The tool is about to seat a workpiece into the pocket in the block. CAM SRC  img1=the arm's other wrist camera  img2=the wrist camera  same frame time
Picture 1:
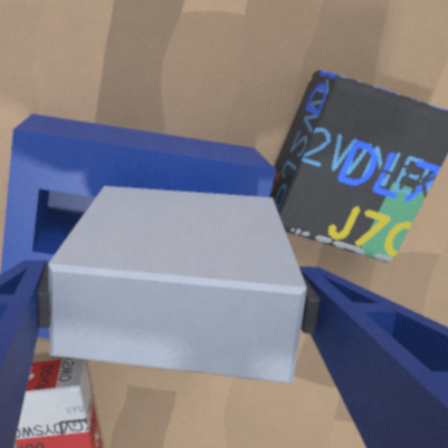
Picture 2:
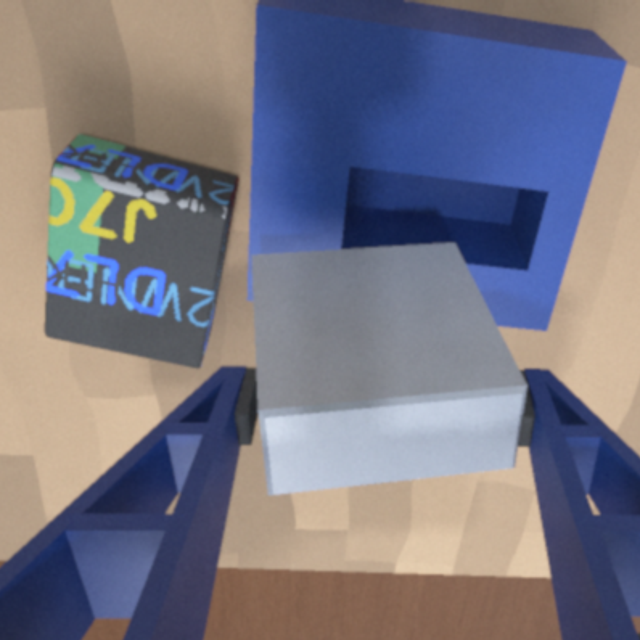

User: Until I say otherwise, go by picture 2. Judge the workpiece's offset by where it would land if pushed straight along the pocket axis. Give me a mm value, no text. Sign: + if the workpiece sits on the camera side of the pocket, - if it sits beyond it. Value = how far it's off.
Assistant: -7.0

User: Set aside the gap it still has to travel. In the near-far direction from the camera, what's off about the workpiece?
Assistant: It's too far from the camera.

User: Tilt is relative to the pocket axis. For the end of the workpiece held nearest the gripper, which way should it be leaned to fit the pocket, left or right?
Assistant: left

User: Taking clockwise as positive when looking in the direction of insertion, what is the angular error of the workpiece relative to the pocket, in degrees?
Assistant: -7.1°

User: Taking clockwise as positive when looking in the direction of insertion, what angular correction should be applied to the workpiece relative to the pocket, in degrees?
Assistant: 7.1°

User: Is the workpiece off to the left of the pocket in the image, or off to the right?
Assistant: It's off to the left.
